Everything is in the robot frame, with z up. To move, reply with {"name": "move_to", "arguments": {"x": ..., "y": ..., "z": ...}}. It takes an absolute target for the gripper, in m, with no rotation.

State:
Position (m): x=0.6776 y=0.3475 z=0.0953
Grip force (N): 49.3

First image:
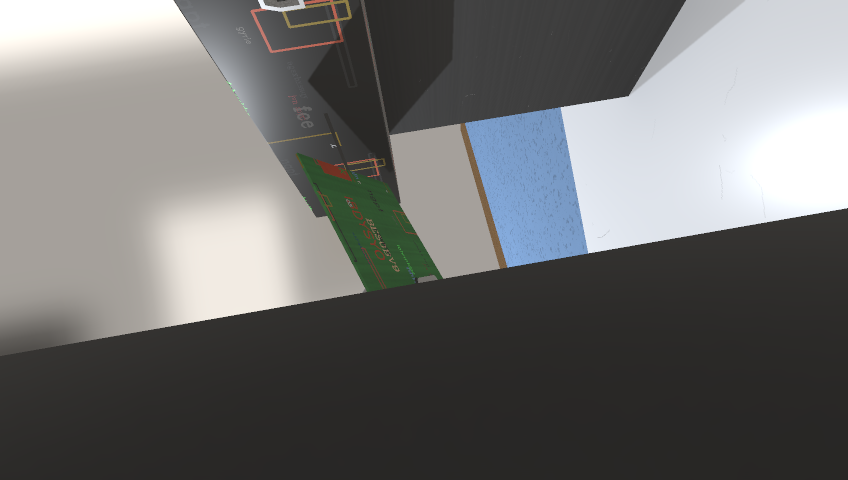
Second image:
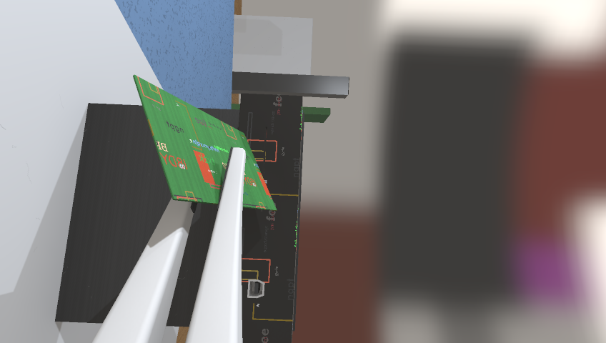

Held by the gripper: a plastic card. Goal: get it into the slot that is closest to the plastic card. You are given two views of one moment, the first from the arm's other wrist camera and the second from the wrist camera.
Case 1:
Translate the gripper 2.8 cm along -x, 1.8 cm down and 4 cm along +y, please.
{"name": "move_to", "arguments": {"x": 0.6496, "y": 0.3875, "z": 0.0773}}
